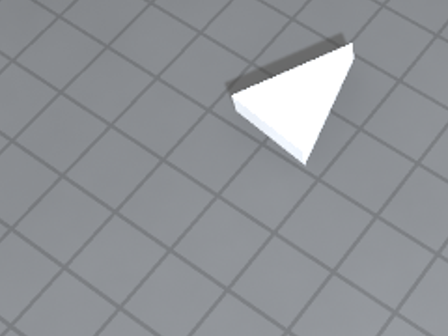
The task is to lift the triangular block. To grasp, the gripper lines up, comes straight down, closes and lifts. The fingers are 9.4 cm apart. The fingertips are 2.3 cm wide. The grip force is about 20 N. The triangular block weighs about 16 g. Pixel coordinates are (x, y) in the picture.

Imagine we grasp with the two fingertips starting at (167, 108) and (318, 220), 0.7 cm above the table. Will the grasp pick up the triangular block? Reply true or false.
false
